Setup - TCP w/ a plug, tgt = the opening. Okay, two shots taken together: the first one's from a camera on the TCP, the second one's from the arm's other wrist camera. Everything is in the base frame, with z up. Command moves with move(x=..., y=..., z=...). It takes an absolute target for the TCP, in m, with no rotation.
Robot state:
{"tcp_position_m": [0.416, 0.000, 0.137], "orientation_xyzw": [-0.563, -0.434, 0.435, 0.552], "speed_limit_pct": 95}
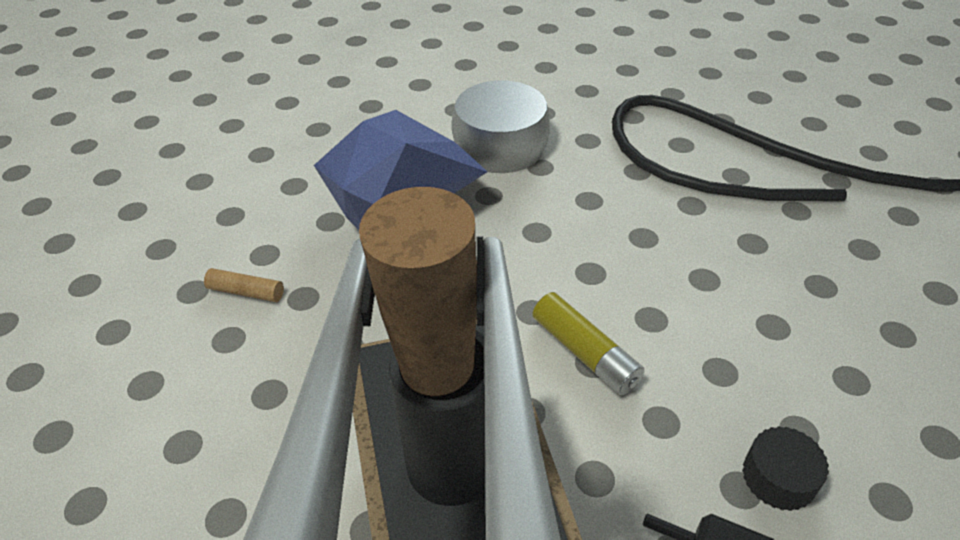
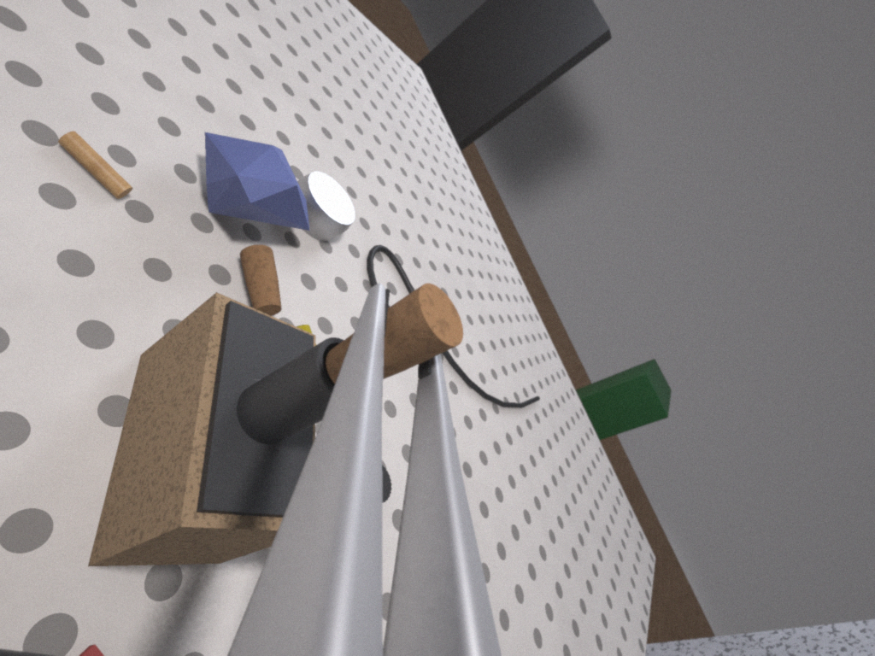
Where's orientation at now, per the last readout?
[-0.563, -0.434, 0.435, 0.552]
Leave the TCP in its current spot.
move(x=0.416, y=0.000, z=0.137)
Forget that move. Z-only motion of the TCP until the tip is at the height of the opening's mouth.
move(x=0.416, y=0.000, z=0.136)
